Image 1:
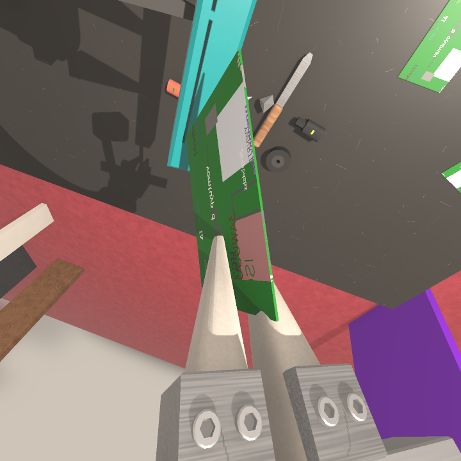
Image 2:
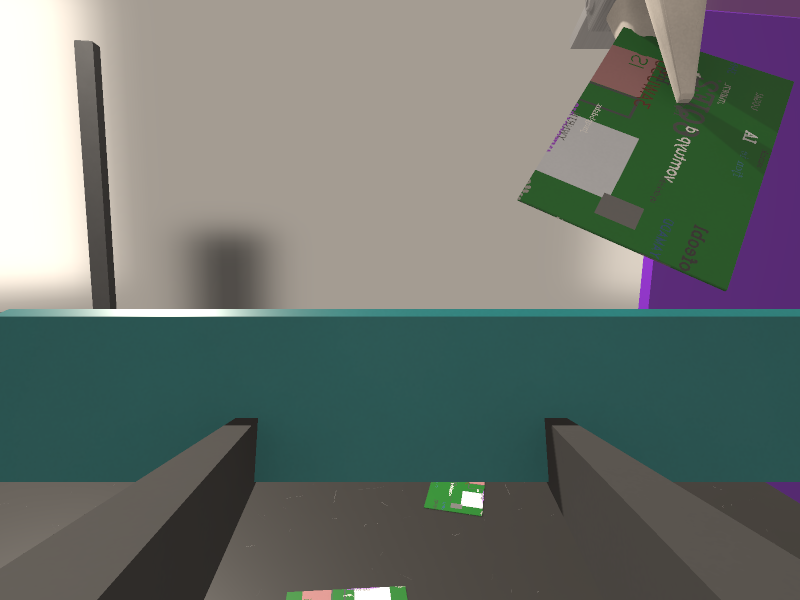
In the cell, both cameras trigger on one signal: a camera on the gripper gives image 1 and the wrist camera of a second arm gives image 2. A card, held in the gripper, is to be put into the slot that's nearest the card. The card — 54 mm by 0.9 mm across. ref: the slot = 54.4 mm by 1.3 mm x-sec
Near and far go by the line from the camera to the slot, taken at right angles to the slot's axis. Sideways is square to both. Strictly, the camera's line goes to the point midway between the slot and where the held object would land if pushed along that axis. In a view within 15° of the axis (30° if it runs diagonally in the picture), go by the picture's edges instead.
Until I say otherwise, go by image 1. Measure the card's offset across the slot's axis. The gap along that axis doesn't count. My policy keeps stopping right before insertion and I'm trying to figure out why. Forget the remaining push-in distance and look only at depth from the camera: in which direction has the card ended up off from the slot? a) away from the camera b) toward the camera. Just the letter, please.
b
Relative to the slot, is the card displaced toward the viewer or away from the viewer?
Toward the viewer
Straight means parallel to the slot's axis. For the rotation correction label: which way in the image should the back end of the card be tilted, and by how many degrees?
Left, 3°
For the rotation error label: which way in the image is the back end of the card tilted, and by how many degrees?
Right, 3°
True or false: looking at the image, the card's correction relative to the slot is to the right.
False
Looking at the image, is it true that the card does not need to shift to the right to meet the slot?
Yes
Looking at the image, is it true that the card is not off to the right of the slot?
No
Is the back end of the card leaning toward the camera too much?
No
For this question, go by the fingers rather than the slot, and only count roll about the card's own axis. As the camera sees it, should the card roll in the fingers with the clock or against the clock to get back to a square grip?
against the clock
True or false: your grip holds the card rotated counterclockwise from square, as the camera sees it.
False
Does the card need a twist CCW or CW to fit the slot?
It needs a 5° twist CCW.
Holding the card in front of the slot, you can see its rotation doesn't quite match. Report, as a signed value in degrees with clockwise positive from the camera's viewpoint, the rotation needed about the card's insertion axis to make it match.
-5 degrees
